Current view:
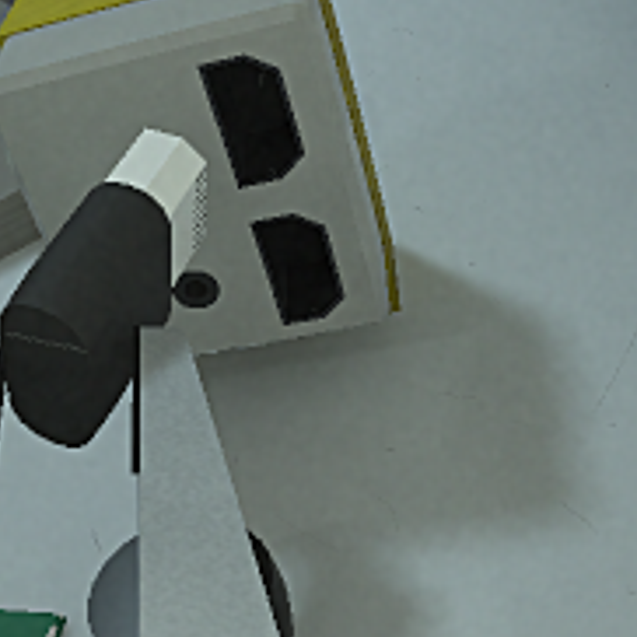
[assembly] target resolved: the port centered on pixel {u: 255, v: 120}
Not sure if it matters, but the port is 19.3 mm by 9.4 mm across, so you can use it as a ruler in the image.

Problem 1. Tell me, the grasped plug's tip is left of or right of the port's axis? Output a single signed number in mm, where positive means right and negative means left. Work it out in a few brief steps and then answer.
Tip at [176, 190], port at [255, 120]
Gap along the axis ≈ 12.3 mm
Pushed straight in, it lands at [183, 144]
Its miss has a component of 68.6 px left
Scale that way ≈ 6.98 px/mm
Offset = 68.6 / 6.98 = 9.8 mm
=> -9.8

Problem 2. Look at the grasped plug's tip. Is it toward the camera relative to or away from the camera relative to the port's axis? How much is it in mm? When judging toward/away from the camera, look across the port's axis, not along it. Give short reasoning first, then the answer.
Tip at [176, 190], port at [255, 120]
Gap along the axis ≈ 12.3 mm
Pushed straight in, it lands at [183, 144]
Its miss has a component of 32.1 px away from the camera
Scale that way ≈ 6.05 px/mm
Offset = 32.1 / 6.05 = 5.3 mm
=> Away, 5.3 mm

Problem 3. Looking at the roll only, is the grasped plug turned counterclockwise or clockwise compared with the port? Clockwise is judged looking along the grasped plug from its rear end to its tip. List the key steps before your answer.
Across its tip, its midline runs from [146, 182] to [206, 198]
Matched to the port, that would run from [148, 191] to [204, 189]
So it's rolled about 20° clockwise
=> Clockwise

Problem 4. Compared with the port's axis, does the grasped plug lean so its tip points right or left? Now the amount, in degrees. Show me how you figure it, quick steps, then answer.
Tip at [176, 190]
30 mm back along its center line: [74, 339]
If it were straight, that would be at [151, 335]
The difference has a component of 78.5 px left
At about 8.72 px/mm, that's 78.5 / 8.72 = 9.0 mm
Its rear end leans asin(9.0 / 30) = 17° that way, so its tip points right
=> Right, 17 degrees

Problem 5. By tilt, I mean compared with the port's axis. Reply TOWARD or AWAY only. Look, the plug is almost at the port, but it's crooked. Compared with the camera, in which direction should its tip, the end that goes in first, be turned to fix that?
AWAY
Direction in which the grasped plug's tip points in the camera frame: [0.43, -0.60, 0.68]
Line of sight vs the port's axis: 29 degrees
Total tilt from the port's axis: 19 degrees
